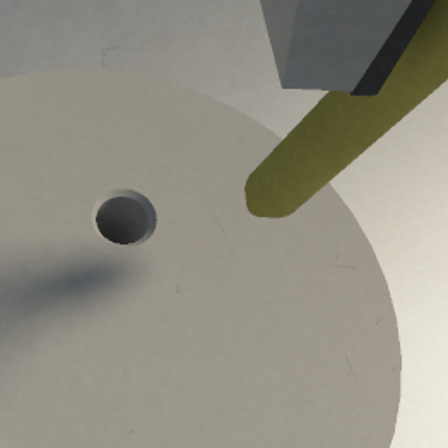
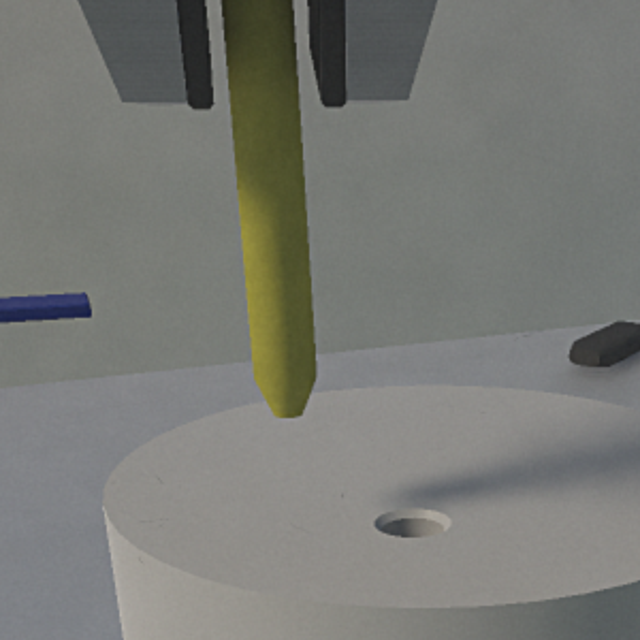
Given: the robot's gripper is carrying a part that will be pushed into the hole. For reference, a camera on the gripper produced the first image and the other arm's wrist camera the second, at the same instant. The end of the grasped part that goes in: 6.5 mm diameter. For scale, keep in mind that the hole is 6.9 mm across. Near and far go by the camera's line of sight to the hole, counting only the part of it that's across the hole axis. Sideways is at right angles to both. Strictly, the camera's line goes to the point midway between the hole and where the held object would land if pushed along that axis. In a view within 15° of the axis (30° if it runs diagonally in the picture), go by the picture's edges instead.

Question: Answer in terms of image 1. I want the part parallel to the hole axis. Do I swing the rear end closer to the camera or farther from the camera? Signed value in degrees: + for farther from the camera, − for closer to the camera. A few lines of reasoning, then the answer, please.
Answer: If it were straight, the part would be seen about 34° from end-on
It's seen about 32° from end-on
Its rear end leans 34 - 32 = 2° closer to the camera, so its lower end points farther from the camera
Answer: 2
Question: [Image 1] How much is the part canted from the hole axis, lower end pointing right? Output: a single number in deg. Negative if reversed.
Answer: -2
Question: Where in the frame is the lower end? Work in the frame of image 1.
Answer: (259, 205)
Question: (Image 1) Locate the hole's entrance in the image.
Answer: (124, 217)
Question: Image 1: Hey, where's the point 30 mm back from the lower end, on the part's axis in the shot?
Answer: (407, 63)
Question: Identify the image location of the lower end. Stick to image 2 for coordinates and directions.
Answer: (288, 414)
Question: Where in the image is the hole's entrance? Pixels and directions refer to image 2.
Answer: (412, 522)
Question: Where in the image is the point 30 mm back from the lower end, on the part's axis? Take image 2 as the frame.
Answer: (264, 95)
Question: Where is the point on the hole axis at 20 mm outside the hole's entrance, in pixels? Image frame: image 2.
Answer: (409, 335)
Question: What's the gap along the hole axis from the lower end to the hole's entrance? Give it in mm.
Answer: 11.6 mm
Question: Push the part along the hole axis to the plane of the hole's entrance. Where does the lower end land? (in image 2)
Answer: (295, 518)
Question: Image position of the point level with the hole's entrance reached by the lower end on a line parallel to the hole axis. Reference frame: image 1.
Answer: (222, 245)
